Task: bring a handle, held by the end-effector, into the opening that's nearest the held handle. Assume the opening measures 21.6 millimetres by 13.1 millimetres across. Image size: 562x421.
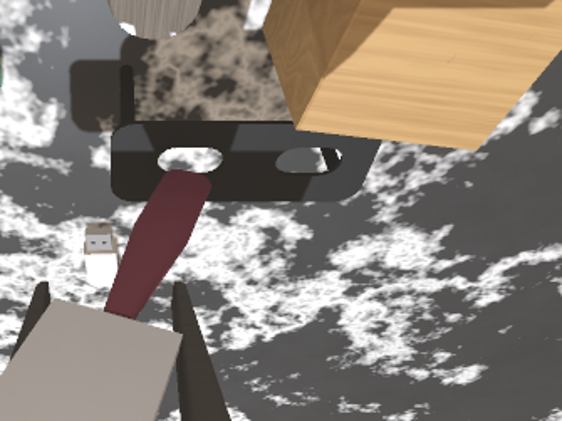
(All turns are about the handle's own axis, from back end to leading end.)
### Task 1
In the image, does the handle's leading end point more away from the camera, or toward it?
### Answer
Away
